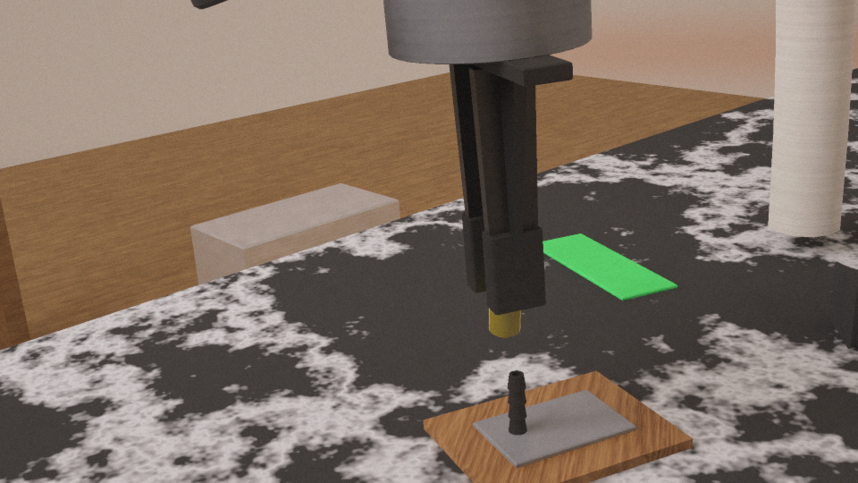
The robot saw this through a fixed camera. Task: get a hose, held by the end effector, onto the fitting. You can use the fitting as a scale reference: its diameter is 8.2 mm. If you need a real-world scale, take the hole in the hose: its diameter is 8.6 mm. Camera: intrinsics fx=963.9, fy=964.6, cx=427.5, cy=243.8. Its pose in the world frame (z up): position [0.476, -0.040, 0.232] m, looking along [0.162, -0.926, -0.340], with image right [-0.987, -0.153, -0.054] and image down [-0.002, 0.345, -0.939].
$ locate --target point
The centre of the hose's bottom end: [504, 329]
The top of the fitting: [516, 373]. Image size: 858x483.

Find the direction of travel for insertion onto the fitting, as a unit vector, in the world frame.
[0.00, 0.00, -1.00]
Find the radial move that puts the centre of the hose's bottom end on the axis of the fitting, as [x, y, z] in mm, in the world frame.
[-4.4, -1.8, 0.0]
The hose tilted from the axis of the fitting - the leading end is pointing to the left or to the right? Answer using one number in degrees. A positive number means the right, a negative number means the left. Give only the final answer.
-3.0
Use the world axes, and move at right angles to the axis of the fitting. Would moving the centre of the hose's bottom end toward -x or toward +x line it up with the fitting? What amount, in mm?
4.4 mm -x
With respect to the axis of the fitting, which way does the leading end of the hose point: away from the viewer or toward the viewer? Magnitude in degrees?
6.6° away
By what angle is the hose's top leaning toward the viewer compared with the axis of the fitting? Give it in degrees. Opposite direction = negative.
+6.6
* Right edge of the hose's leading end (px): [520, 329]
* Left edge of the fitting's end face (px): [509, 374]
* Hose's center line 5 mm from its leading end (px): [504, 319]
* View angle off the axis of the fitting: 62.3°
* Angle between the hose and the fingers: 7.7°
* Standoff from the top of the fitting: 21.9 mm
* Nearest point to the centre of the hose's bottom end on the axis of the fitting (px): [515, 327]
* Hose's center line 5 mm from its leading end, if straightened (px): [504, 318]
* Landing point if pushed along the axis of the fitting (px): [505, 375]
